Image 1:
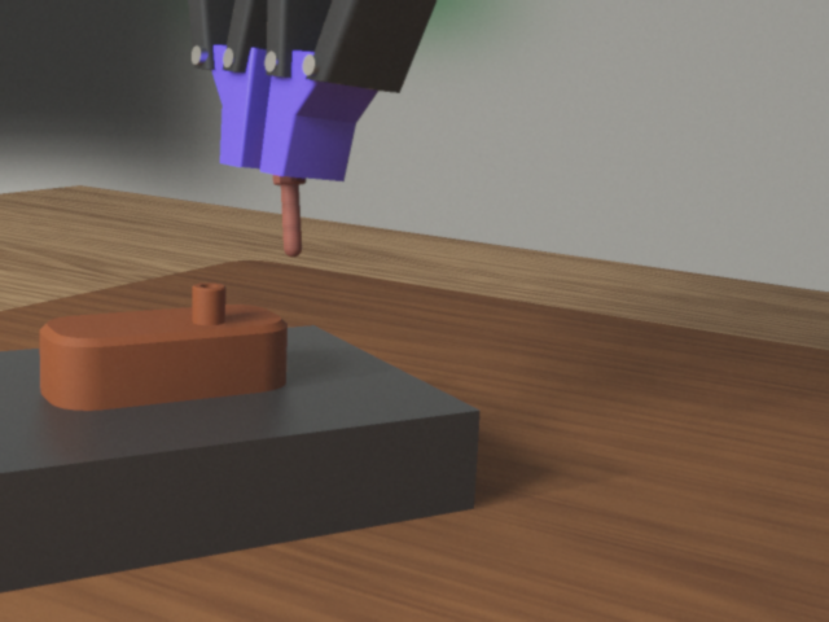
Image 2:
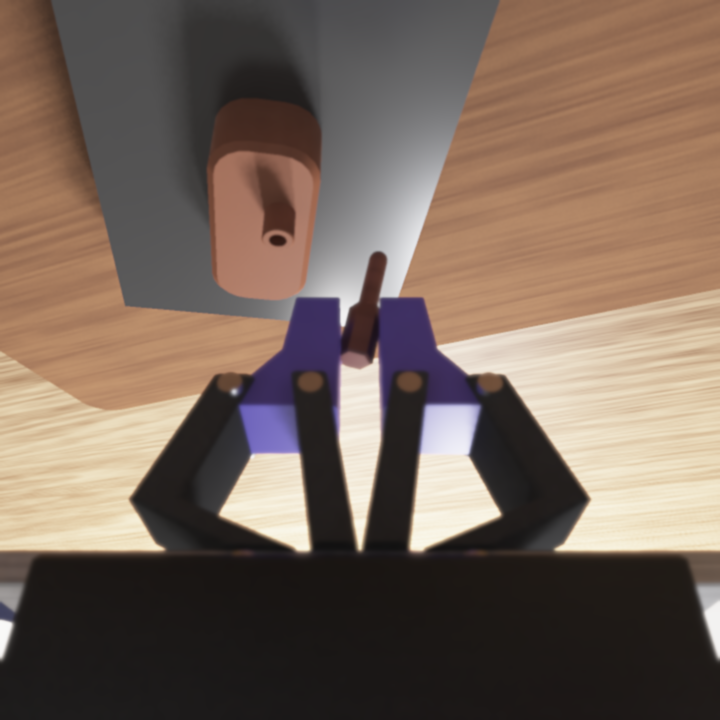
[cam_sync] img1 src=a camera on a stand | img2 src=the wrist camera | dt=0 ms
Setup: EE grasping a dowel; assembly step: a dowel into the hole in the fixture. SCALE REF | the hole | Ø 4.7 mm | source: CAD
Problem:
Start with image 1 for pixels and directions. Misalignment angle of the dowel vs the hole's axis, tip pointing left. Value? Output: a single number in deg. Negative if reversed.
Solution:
-4
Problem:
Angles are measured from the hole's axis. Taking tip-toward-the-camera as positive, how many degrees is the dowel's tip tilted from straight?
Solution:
10 degrees
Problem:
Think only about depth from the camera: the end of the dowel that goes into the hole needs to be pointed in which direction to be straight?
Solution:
Away from the camera
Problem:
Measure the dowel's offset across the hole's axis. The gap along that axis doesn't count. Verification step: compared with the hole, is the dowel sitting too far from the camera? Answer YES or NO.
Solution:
NO
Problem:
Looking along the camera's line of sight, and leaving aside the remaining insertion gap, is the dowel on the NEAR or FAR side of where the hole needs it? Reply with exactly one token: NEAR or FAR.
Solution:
NEAR
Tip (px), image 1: (293, 257)
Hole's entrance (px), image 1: (209, 285)
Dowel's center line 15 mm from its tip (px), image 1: (290, 194)
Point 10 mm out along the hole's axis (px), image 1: (209, 246)
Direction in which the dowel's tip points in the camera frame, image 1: [0.05, 1.00, 0.05]
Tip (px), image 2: (380, 253)
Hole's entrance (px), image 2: (277, 240)
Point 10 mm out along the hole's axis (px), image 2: (275, 271)
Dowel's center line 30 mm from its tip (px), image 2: (355, 356)
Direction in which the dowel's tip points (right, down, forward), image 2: [0.19, -0.82, 0.54]
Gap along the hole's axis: 11.1 mm
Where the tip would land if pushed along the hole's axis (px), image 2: (379, 218)
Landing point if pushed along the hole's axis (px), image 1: (292, 302)
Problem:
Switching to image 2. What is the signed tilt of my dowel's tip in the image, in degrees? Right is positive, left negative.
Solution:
11°
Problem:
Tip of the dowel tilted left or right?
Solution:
Right
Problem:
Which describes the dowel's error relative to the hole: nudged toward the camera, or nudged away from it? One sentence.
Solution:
It's nudged toward the camera.
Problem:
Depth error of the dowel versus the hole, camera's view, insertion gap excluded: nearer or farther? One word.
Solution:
nearer
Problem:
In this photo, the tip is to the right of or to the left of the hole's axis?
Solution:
Right
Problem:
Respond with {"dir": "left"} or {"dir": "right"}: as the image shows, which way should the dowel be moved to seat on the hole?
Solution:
{"dir": "left"}
